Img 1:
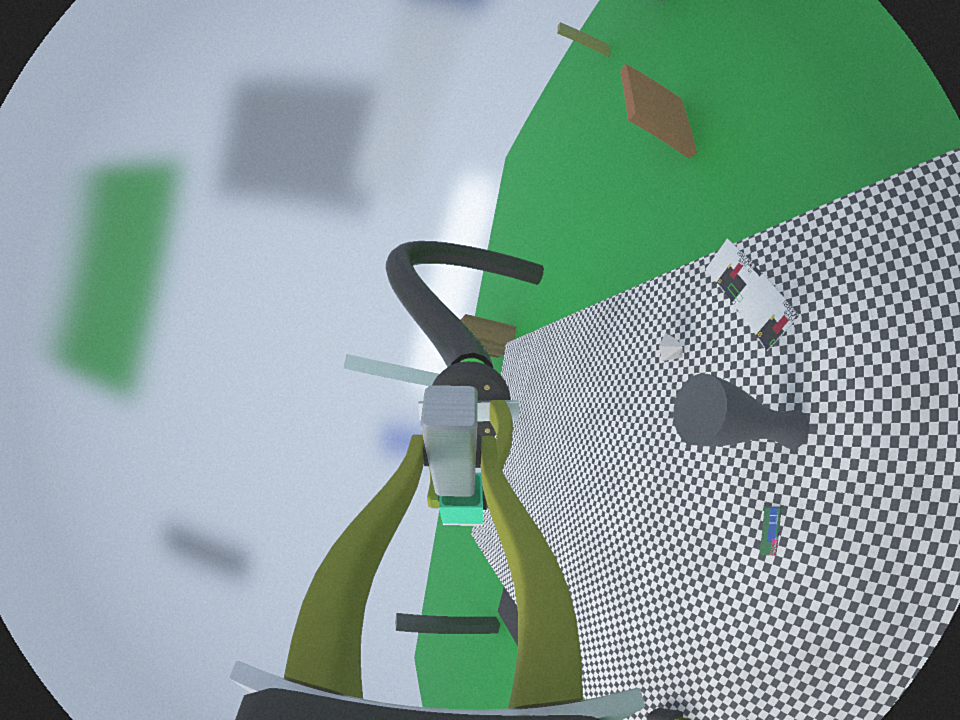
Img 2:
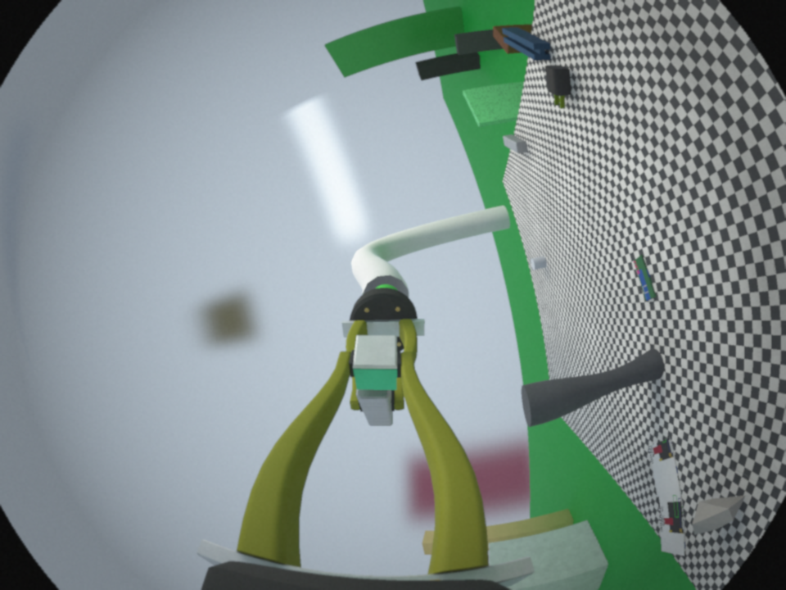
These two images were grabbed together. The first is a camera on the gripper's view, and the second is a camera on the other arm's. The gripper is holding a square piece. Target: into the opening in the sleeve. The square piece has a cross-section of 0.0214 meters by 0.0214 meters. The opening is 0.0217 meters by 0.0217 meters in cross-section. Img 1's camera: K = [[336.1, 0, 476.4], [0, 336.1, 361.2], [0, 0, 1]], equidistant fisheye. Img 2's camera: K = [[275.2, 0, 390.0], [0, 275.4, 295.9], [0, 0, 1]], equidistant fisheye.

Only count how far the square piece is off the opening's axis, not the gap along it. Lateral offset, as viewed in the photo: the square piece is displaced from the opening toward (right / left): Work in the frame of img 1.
Left
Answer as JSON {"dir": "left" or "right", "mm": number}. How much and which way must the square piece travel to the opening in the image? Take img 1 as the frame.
{"dir": "right", "mm": 2.7}
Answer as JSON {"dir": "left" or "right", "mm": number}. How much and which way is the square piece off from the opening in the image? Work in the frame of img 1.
{"dir": "left", "mm": 2.7}
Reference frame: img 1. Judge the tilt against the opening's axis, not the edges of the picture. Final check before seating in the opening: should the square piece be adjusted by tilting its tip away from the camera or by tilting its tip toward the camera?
It should be adjusted by tilting its tip 9.8° toward the camera.
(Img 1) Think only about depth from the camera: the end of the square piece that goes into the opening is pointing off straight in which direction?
Away from the camera
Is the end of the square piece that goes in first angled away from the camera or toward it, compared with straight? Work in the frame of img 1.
away
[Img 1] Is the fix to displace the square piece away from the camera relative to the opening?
No
